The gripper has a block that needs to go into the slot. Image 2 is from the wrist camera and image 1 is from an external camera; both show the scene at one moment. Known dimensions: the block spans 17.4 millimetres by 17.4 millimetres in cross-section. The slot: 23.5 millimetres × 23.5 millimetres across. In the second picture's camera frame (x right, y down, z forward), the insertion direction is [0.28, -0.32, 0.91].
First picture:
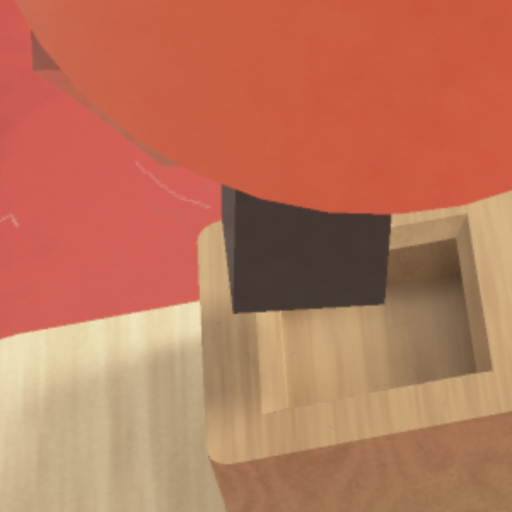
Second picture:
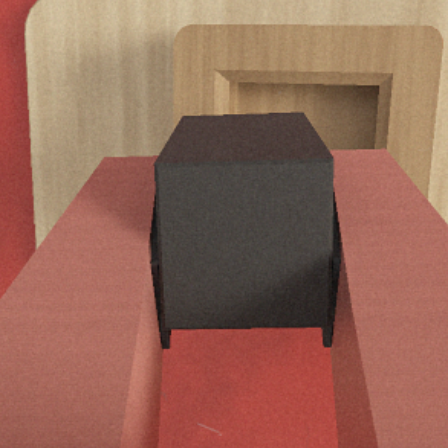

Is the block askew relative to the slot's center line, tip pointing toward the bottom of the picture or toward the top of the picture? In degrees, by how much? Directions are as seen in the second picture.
0°
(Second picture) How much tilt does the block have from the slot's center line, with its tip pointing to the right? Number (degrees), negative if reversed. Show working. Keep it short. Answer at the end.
Tip at [243, 173]
30 mm back along its center line: [244, 218]
If it were straight, that would be at [187, 214]
The difference has a component of 54.8 px to the right
At about 8.38 px/mm, that's 54.8 / 8.38 = 6.5 mm
Its tail end leans asin(6.5 / 30) = 13° that way, so its tip points to the left
Answer: -13
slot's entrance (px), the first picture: [368, 309]
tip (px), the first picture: [301, 259]
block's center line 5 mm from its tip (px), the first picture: [302, 228]
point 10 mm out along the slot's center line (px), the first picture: [354, 252]
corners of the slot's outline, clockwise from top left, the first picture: [268, 260], [453, 226], [474, 362], [278, 398]
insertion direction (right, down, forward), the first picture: [0.07, 0.72, 0.69]
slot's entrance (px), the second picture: [296, 160]
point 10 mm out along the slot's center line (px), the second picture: [286, 170]
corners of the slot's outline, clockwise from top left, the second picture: [226, 82], [378, 86], [366, 238], [223, 228]
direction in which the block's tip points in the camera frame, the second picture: [0.07, -0.33, 0.94]
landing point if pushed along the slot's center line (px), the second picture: [258, 162]
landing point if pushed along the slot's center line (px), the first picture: [318, 322]
